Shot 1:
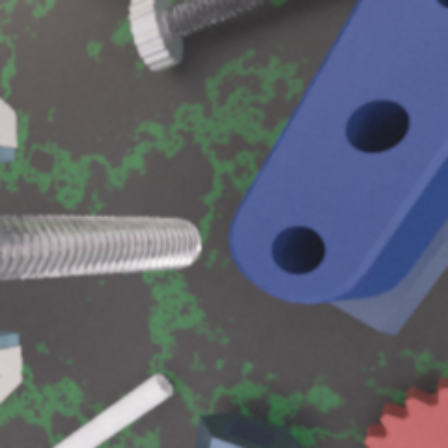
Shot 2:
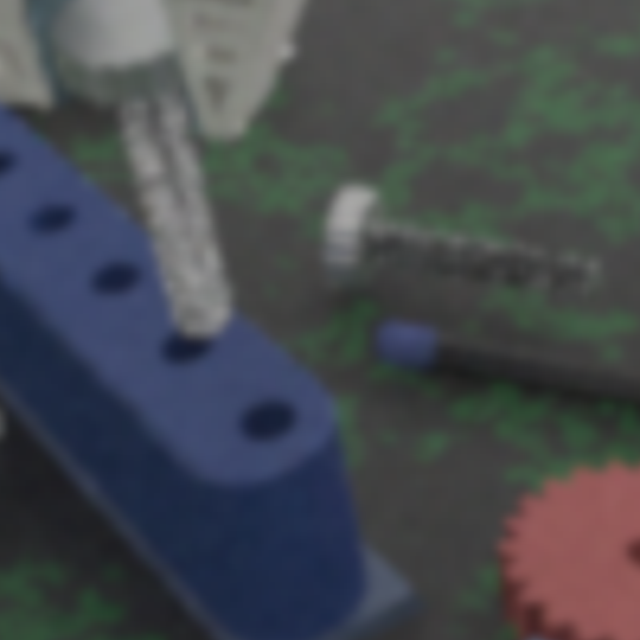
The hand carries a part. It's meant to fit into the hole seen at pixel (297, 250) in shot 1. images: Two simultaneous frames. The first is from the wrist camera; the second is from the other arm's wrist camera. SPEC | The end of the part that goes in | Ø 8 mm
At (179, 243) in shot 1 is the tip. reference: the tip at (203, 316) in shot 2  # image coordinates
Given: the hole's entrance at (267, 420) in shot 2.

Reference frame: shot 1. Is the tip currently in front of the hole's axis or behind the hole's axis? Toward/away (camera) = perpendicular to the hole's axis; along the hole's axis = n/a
Behind
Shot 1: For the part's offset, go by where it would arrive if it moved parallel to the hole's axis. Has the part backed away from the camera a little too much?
Yes
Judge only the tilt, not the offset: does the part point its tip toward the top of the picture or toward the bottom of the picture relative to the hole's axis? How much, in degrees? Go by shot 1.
Up, 3.6°
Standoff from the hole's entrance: 26.1 mm
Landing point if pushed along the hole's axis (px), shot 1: (246, 249)
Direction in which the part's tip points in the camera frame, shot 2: [0.14, 0.80, 0.58]
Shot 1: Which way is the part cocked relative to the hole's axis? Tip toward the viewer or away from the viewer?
Toward
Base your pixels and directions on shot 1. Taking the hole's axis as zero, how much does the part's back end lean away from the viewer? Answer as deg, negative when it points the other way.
4.8
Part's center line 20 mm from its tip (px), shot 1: (95, 245)
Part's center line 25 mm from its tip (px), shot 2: (168, 176)
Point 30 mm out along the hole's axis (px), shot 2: (230, 255)
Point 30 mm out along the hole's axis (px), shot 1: (224, 242)
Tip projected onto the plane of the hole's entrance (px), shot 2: (237, 460)
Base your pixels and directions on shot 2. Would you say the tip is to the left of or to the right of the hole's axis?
Left
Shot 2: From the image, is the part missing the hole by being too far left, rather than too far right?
Yes
